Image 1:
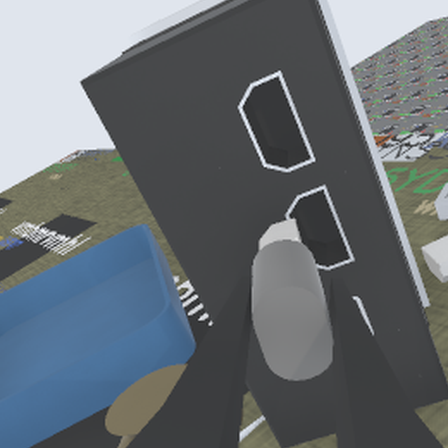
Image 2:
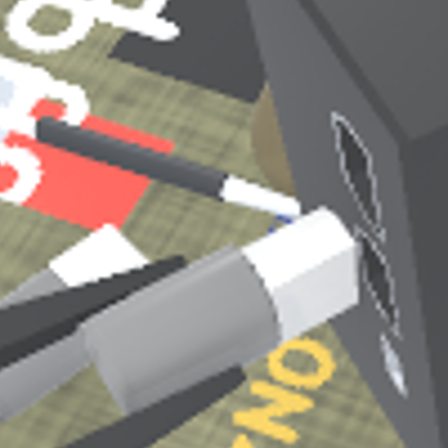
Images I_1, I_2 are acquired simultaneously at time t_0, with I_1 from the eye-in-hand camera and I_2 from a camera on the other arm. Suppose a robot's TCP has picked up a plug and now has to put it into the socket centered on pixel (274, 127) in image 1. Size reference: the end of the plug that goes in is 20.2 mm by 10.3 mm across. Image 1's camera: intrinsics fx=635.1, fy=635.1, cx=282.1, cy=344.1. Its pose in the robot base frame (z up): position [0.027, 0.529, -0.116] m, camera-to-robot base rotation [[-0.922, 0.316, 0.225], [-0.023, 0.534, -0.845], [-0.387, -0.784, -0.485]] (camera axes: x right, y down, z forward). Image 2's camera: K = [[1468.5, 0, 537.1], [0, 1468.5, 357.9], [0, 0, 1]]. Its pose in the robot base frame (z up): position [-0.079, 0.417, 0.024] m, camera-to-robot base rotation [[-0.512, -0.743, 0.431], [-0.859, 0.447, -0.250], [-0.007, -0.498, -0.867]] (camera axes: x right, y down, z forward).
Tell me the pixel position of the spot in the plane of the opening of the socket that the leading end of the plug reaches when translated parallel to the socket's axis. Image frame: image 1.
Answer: [286, 256]

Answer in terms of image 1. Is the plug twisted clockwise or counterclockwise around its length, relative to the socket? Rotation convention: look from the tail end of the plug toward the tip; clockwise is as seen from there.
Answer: Clockwise

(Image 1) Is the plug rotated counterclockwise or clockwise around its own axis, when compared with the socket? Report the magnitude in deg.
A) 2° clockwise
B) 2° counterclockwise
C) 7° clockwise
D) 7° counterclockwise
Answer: C

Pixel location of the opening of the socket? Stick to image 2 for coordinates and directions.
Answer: [357, 172]

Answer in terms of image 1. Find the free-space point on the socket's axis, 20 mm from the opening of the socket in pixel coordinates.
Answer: [271, 150]

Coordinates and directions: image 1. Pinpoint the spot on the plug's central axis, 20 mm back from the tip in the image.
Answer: [289, 289]

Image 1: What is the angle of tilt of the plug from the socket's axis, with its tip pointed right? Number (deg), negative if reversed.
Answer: -3

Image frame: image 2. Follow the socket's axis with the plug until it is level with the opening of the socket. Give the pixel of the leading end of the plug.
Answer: [351, 246]

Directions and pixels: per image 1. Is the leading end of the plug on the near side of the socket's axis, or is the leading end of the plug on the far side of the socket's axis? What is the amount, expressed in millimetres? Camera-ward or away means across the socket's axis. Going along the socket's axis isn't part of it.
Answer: 33 mm to the far side

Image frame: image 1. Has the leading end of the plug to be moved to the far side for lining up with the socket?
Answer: No

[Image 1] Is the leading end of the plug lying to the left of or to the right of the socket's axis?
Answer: Right

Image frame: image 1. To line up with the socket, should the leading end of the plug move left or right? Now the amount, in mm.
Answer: 5 mm left

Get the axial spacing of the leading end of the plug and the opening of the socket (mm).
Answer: 2

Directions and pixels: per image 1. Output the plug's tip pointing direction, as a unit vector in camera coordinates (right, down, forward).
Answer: [-0.03, -0.48, 0.88]

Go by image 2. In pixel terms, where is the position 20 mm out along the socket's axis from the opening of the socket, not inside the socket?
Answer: [232, 231]

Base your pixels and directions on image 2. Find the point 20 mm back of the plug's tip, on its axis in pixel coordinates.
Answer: [236, 307]

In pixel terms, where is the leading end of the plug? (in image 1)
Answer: [286, 259]

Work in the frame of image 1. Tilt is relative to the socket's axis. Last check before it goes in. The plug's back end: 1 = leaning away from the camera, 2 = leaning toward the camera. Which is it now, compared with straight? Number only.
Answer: 2

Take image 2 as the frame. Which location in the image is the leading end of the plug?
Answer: [341, 250]
